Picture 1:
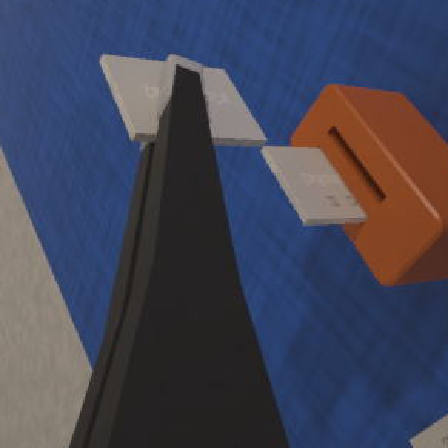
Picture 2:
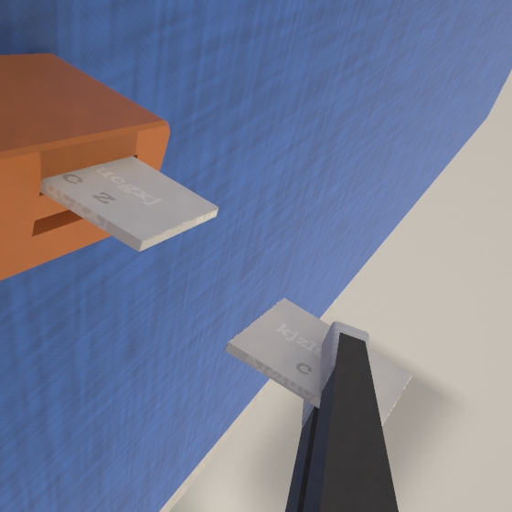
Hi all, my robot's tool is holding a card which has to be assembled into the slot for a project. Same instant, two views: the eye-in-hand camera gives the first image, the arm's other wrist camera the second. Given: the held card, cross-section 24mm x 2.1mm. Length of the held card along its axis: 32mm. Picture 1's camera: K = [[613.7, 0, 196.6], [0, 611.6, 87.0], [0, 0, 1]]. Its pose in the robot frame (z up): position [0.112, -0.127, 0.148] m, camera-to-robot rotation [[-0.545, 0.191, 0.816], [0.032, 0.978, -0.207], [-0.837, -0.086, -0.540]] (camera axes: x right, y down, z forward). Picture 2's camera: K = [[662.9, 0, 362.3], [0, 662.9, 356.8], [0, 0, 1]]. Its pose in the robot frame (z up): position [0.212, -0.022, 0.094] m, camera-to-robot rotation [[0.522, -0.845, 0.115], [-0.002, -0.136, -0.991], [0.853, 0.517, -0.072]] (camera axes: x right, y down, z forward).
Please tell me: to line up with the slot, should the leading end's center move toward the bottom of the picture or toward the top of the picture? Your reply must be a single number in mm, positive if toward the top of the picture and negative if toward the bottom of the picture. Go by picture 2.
0.9
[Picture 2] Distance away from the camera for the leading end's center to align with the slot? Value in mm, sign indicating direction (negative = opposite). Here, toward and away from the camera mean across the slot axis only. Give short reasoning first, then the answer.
Picture 2: leading end at (256, 321), slot at (84, 211)
Picture 1: leading end at (243, 106), slot at (355, 163)
Let g be the gap along the axis, d the offset away from picture 2's camera, and s the offset downward in picture 2
s ≈ 0.9 mm
In picture 2 it looks 36.6 mm out along the axis: 0.87 g + 0.49 d = 36.6
In picture 1 it looks -12.3 mm across the axis (down is positive): -0.98 d - 0.19 s = -12.3
Solving: g = 35.1 mm, d = 12.4 mm
So: -12.4
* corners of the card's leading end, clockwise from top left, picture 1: (224, 69), (268, 140), (263, 146), (220, 75)
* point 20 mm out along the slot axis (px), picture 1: (296, 161)
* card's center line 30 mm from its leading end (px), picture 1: (124, 95)
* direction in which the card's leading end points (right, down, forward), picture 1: [0.84, 0.09, 0.54]
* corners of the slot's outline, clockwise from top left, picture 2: (34, 220), (128, 190), (125, 204), (31, 236)
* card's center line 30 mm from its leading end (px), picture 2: (385, 400)
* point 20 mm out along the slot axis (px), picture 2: (174, 266)
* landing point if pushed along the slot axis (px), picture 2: (110, 232)
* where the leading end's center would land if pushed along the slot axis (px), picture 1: (350, 115)
